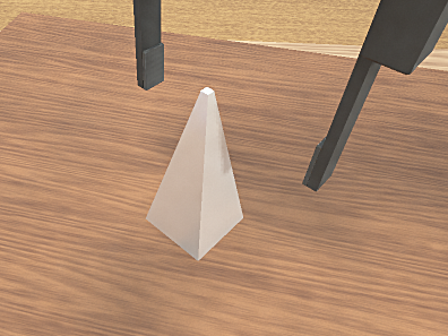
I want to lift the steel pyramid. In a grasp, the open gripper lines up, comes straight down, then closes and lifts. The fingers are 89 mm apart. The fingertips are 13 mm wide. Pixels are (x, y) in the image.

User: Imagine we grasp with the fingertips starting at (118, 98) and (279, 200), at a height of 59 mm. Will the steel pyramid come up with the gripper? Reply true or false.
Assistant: true
